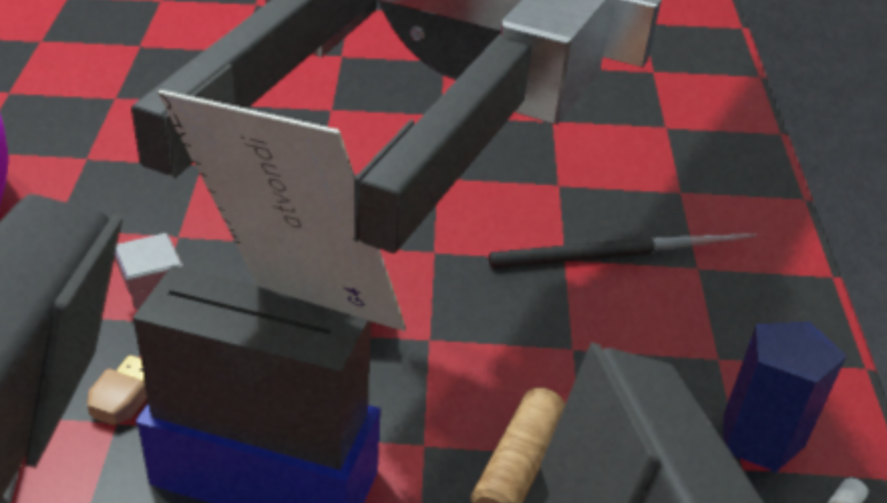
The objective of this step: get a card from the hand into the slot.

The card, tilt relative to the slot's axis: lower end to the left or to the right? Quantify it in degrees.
15 degrees right
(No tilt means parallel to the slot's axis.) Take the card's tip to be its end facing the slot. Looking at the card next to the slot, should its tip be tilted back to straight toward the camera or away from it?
Its tip should be tilted back toward the camera.
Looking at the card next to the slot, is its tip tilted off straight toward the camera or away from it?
Its tip is tilted off away from the camera.
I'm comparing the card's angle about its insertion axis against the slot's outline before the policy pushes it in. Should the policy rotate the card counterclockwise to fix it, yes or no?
Yes.
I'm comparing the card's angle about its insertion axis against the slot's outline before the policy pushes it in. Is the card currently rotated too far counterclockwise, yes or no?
No.
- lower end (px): [329, 307]
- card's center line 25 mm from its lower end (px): [309, 259]
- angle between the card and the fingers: 108 degrees
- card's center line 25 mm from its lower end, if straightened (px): [329, 243]
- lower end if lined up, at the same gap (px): [247, 305]
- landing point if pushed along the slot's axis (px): [329, 313]
